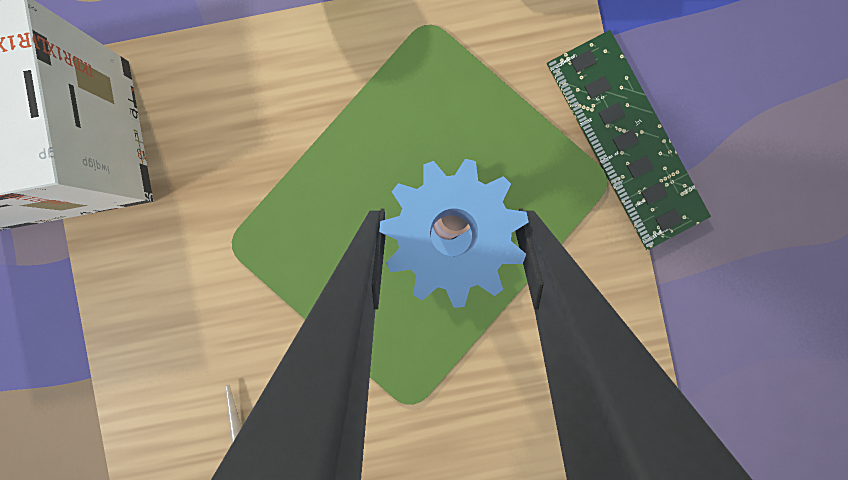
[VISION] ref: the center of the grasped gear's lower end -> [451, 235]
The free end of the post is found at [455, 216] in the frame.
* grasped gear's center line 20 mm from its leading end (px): [453, 232]
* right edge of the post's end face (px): [470, 216]
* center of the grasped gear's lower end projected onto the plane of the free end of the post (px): [450, 236]
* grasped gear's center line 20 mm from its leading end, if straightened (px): [455, 233]

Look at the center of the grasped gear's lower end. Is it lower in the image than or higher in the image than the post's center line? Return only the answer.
lower
